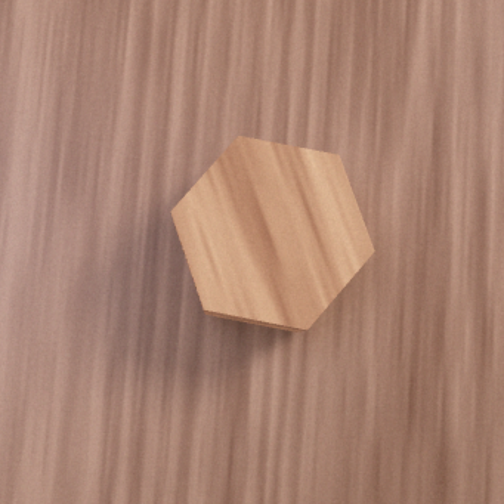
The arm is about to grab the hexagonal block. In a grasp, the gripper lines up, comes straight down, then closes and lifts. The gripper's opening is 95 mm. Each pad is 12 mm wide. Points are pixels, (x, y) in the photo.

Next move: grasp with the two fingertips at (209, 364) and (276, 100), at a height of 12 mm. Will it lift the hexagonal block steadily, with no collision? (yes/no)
yes
